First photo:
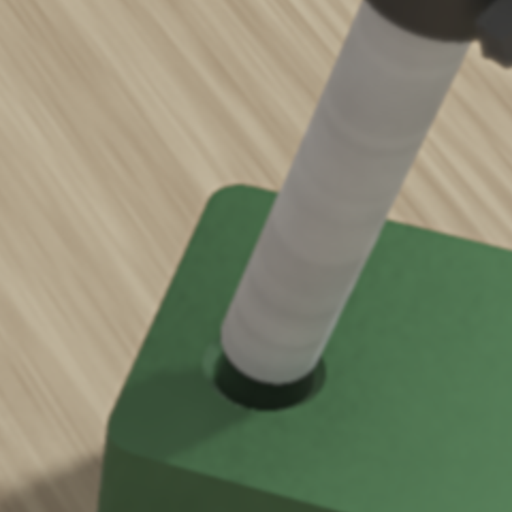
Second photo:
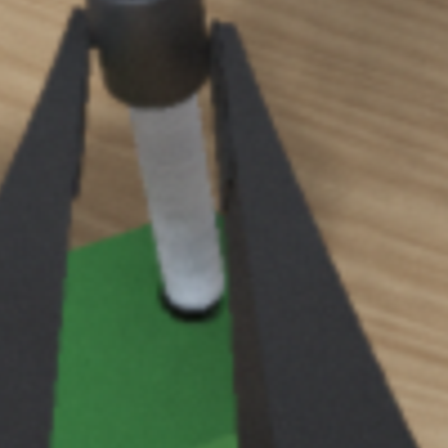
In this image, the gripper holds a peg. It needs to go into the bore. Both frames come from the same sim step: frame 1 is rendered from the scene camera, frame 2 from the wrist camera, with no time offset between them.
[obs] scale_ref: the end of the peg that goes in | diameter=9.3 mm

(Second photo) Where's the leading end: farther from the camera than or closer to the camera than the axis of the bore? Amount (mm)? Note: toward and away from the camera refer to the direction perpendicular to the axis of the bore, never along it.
0.0 mm

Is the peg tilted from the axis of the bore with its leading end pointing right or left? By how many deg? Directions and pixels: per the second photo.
14 deg right

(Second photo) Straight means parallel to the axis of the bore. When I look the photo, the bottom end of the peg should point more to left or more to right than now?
left
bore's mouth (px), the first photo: (264, 368)
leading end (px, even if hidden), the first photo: (268, 345)
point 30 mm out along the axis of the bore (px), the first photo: (305, 123)
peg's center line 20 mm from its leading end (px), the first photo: (325, 220)
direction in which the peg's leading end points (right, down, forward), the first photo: [-0.07, 0.49, 0.87]
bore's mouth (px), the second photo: (192, 294)
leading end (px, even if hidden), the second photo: (195, 286)
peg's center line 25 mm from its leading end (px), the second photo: (179, 196)
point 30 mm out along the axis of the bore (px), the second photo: (221, 196)
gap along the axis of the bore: 3.0 mm
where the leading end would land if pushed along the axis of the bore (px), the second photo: (192, 295)
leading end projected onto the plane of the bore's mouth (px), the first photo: (264, 368)
